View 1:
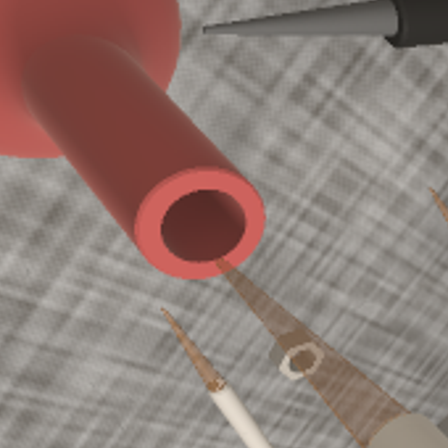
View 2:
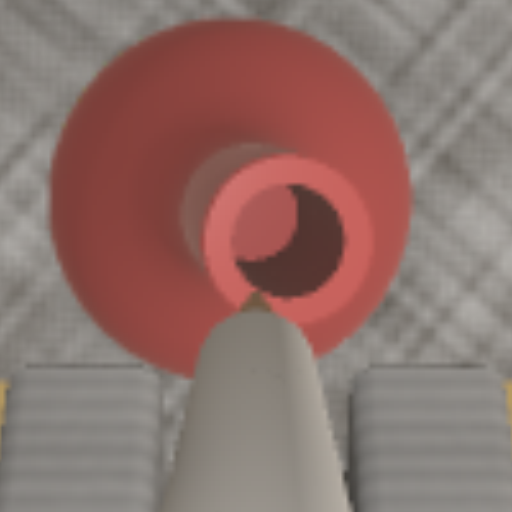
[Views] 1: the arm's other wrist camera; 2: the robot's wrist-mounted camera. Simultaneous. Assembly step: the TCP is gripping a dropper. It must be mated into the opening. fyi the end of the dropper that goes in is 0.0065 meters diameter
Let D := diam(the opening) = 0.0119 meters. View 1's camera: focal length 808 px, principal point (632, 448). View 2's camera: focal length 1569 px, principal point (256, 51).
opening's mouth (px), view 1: (205, 227)
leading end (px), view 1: (220, 262)
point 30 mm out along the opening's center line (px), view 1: (312, 350)
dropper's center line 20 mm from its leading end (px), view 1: (298, 341)
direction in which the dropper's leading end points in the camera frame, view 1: [-0.69, -0.57, 0.45]
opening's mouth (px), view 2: (288, 240)
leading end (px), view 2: (256, 297)
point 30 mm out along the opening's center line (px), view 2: (329, 271)
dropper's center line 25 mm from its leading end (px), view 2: (256, 335)
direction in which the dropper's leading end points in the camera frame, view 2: [0.00, 0.04, 1.00]
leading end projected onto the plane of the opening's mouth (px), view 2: (242, 280)
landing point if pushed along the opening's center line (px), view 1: (170, 203)

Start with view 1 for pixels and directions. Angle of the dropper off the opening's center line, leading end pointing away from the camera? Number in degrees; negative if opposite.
4.7

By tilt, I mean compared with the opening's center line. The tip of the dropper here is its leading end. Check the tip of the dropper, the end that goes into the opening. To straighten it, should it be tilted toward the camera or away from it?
Toward the camera

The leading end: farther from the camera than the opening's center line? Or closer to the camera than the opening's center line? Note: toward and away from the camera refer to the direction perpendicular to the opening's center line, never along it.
closer

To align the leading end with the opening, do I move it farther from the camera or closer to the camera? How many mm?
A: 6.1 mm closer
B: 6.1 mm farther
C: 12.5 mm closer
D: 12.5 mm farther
B

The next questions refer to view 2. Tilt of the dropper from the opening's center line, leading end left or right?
right
